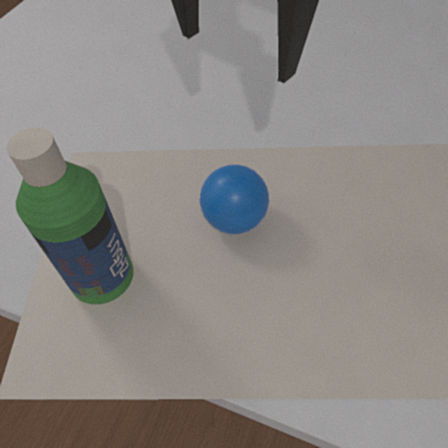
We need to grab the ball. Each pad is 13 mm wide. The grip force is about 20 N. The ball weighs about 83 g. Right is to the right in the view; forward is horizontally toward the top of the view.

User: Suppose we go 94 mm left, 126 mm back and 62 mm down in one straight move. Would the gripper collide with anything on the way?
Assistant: Yes
